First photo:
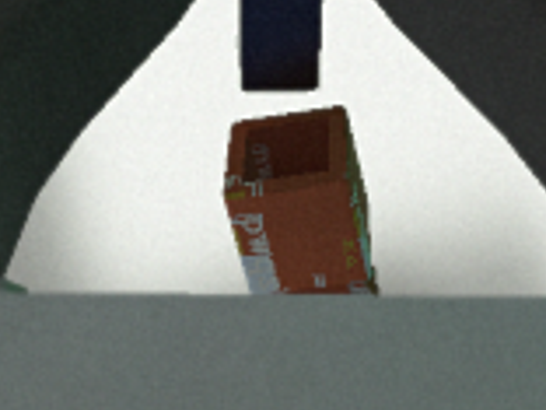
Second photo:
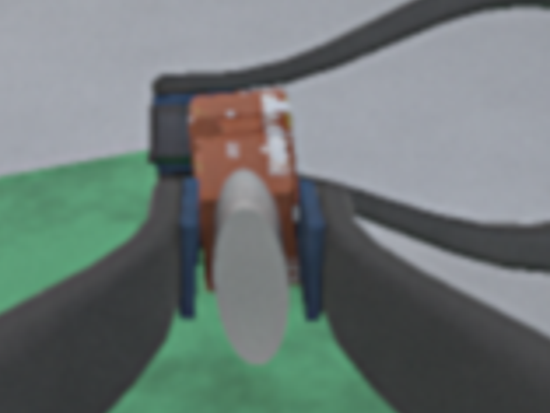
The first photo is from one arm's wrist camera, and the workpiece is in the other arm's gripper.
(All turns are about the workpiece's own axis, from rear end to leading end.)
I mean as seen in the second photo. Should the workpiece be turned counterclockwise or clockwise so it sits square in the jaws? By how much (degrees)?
Clockwise, 6°
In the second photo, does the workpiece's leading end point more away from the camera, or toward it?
Away
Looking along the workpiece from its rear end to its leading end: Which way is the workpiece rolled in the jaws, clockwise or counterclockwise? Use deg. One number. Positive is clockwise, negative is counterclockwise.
-6
